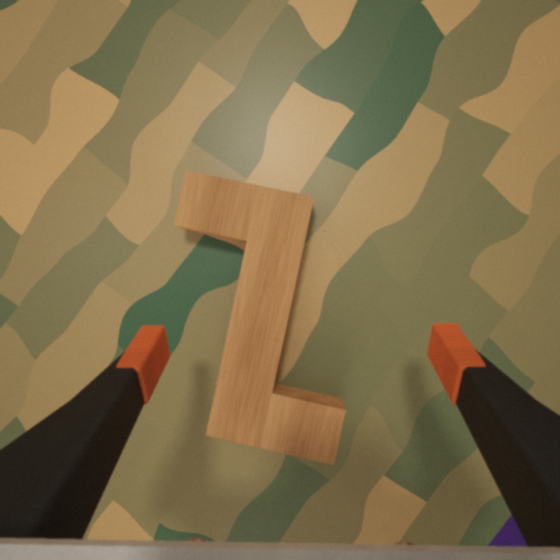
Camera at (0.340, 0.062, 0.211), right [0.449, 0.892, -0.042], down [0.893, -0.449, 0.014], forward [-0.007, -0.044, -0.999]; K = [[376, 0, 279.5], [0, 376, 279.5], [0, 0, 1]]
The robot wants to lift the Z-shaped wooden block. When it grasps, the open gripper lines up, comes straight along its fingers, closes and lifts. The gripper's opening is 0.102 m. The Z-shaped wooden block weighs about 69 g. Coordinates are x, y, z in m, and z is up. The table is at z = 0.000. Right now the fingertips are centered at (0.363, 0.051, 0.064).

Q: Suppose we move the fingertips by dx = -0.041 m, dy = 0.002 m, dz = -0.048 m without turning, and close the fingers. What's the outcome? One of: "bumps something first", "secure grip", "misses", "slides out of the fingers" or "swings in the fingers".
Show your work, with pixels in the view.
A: Open fingertips: (167, 252) and (363, 249)
Their height above the table: 0.016 m
Way in: clear.
The fingers overlap it by 0.006 m from their tips.
Width at the pads: 0.032 m
Once gripped, the pads press on it about 15° from head-on.
Weight: about 69 g
Center of mass: (261, 315)
The pads can hold that.
Answer: secure grip
